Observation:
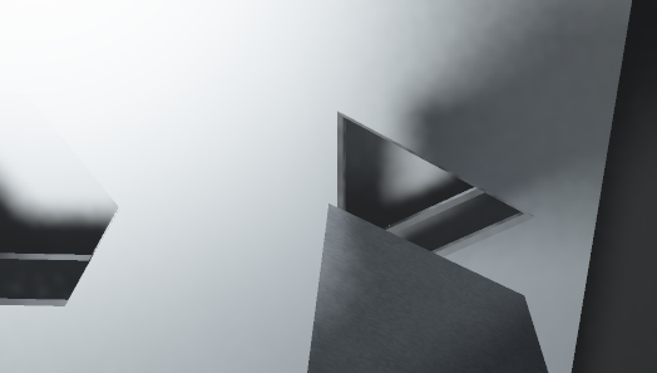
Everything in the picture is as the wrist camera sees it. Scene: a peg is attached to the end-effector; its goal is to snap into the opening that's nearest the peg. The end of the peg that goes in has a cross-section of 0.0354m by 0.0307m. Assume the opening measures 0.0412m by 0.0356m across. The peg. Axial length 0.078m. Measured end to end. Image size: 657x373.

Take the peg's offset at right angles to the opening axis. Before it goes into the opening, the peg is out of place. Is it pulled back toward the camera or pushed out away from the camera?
Pulled back

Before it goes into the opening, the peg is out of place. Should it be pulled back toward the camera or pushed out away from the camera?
Pushed out

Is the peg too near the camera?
Yes

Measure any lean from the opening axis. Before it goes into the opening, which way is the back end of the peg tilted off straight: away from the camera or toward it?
The back end is tilted 7° toward the camera.

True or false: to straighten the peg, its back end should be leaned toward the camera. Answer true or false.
false

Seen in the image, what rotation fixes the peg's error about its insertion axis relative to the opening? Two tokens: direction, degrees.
clockwise 4

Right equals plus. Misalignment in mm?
-2 mm
